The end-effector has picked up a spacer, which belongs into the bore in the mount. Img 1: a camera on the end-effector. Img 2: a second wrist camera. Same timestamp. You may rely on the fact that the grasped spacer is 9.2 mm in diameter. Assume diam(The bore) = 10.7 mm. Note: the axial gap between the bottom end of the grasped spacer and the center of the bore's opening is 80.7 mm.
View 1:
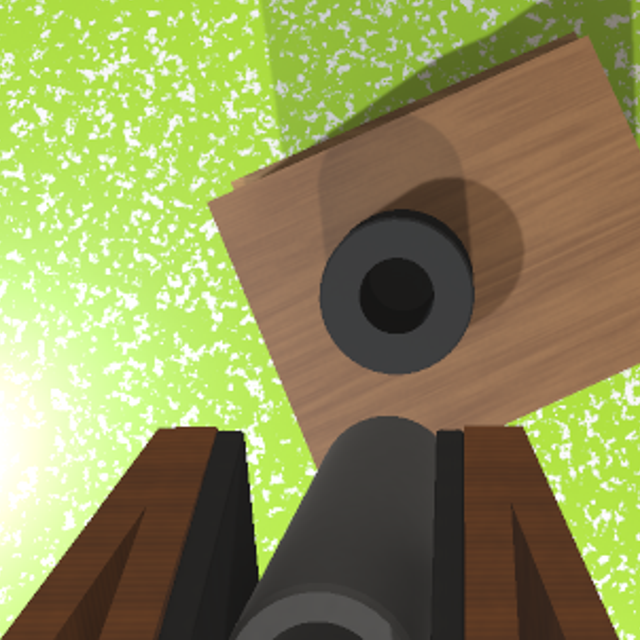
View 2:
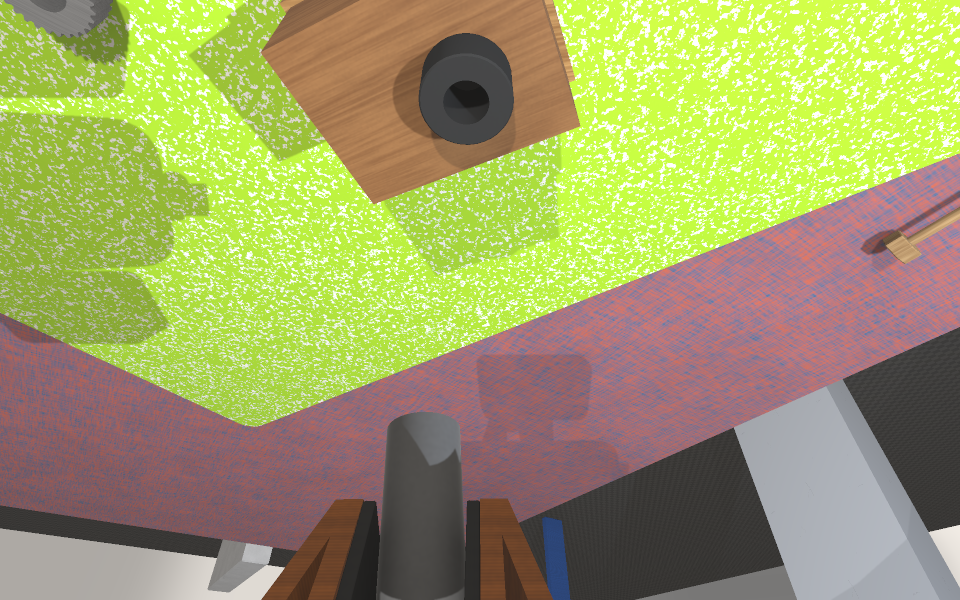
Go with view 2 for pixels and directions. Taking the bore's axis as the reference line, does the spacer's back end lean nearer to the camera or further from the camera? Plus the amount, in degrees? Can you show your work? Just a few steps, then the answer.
Tip at (423, 430)
10 mm back along its center line: (422, 510)
If it were straight, that would be at (417, 511)
The difference has a component of 1.0 px nearer to the camera
At about 2.97 px/mm, that's 1.0 / 2.97 = 0.3 mm
Its back end leans asin(0.3 / 10) = 2° that way, so its tip points further from the camera
Final answer: Nearer, 2 deg
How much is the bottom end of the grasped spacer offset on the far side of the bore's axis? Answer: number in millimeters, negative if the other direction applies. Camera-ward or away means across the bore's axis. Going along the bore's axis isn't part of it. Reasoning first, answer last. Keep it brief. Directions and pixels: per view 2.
Tip at (423, 430), bore at (466, 103)
Gap along the axis ≈ 80.7 mm
Pushed straight in, it lands at (447, 111)
Its miss has a component of 9.2 px further from the camera
Scale that way ≈ 4.08 px/mm
Offset = 9.2 / 4.08 = 2.3 mm
Final answer: 2.3
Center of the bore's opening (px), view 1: (396, 295)
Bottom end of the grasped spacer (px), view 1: (388, 487)
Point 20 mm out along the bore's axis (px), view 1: (386, 325)
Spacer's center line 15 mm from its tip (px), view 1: (350, 599)
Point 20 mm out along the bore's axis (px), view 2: (465, 151)
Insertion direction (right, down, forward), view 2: [-0.01, -0.75, 0.66]
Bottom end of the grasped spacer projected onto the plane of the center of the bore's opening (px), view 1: (427, 282)
